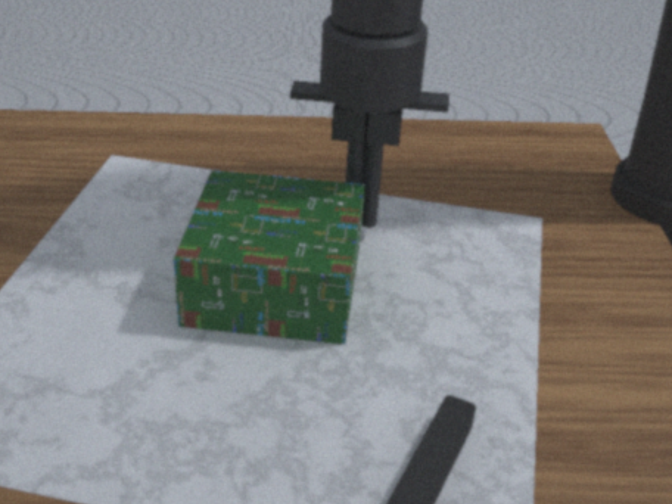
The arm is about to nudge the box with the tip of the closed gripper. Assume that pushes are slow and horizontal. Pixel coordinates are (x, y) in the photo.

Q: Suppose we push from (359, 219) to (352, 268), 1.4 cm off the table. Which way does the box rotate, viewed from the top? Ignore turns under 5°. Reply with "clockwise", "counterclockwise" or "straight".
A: clockwise
